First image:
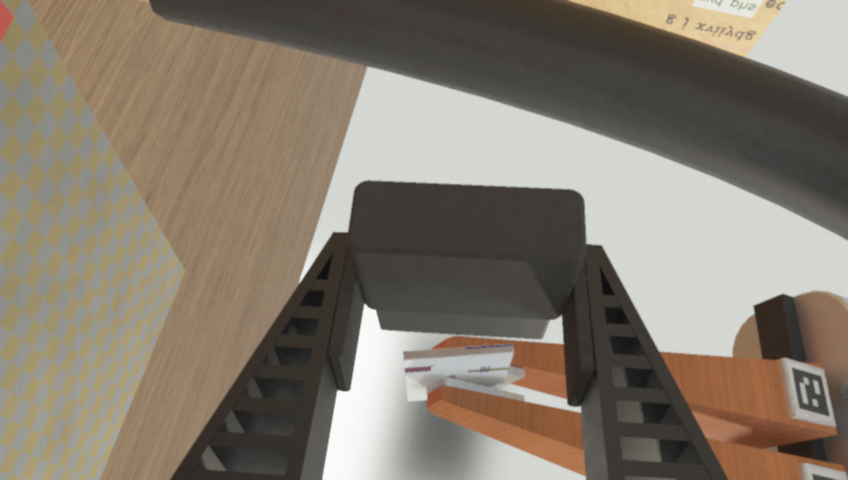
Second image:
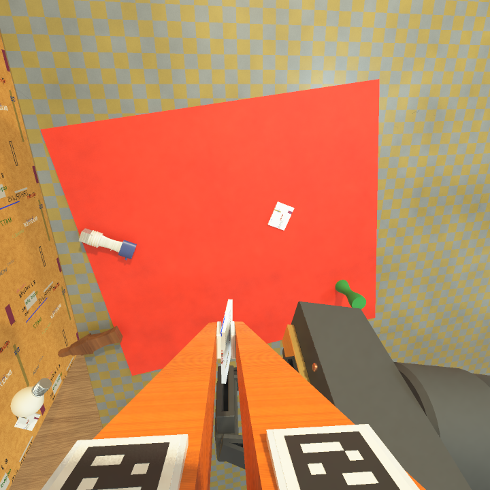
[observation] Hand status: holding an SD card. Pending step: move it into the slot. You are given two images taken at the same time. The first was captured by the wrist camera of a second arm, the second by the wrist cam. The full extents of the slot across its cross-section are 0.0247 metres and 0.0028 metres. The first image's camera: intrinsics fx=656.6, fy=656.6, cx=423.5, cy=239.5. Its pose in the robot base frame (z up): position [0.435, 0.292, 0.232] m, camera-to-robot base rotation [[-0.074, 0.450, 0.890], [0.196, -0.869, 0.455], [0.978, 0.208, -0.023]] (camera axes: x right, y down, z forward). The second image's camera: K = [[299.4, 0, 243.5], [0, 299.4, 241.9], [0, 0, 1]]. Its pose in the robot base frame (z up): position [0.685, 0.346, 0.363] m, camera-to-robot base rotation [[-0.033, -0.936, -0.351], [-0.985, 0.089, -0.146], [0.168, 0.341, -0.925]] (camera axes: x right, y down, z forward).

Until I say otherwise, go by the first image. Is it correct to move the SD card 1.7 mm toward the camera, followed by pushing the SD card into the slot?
No. That move goes the wrong way. Roll the SD card 8° counterclockwise, as seen from its back end. Move the SD card 1.7 mm away from the camera. Then guide it straight in.
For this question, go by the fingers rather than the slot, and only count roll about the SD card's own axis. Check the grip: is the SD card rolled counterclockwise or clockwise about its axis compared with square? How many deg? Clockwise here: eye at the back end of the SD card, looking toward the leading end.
clockwise, 9°
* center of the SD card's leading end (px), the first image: (458,351)
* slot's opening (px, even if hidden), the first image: (462,312)
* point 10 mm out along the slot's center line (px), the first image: (461,330)
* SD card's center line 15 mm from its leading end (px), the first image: (455,373)
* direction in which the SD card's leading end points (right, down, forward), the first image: [-0.01, -0.49, -0.87]
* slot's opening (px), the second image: (225,388)
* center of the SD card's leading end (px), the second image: (227,364)
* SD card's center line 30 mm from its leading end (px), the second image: (226,317)
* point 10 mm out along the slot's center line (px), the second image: (224,376)
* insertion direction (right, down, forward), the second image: [0.01, 0.89, 0.45]
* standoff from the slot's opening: 18.3 mm
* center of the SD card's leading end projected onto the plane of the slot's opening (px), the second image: (228,387)
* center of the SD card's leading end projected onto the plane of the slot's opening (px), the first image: (459,321)
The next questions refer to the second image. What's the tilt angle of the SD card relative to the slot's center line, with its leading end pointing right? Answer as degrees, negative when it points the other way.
-2
